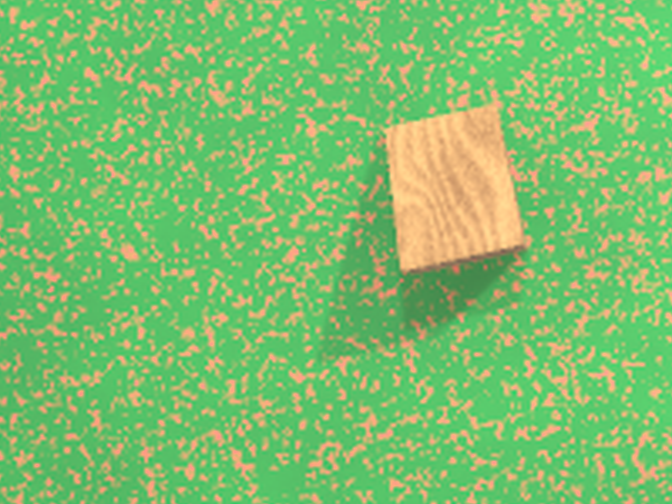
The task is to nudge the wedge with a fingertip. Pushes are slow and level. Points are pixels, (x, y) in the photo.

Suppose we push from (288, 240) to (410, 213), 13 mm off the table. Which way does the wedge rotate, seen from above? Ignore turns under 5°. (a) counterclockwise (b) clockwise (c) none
c

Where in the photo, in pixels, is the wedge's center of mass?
(457, 205)
